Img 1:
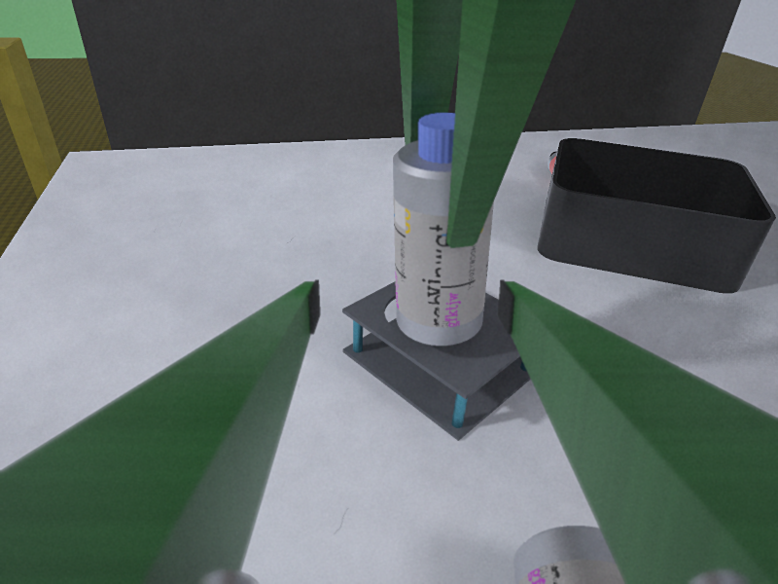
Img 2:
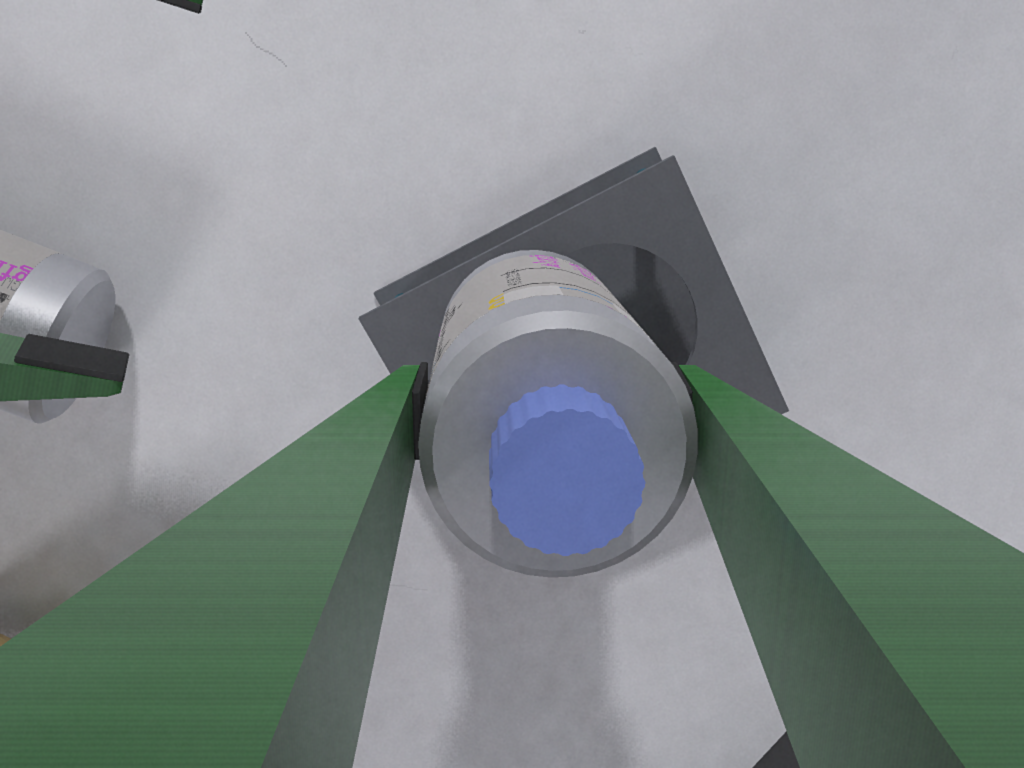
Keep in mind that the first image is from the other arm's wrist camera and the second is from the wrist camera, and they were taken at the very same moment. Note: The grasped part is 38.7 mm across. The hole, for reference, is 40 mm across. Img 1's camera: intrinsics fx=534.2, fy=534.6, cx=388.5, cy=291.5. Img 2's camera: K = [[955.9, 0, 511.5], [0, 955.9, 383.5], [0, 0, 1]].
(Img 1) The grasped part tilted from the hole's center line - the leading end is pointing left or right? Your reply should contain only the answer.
Right

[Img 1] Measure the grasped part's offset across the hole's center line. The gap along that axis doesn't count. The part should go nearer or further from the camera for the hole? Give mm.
Further, 16.4 mm.

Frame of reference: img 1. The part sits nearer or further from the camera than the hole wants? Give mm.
Nearer, 16.4 mm.

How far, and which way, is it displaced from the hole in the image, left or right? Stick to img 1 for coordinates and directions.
6.8 mm right

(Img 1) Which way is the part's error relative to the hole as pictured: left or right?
Right
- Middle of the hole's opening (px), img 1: (425, 312)
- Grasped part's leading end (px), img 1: (439, 320)
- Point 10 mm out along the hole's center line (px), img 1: (427, 296)
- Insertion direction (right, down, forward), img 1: [-0.04, 0.82, 0.58]
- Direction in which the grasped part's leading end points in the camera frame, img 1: [0.03, 0.82, 0.58]
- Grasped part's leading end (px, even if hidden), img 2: (530, 338)
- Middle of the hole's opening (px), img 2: (608, 331)
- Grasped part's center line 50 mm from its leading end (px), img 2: (546, 399)
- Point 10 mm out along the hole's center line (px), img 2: (613, 343)
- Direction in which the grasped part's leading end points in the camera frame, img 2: [-0.03, -0.24, 0.97]
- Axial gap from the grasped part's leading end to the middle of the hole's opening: 8.7 mm
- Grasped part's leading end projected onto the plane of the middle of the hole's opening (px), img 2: (529, 328)
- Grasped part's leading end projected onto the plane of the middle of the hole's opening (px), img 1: (437, 335)

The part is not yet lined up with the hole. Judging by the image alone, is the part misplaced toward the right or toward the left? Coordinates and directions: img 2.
Toward the left

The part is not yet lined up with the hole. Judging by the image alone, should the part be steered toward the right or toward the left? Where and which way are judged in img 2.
Toward the right
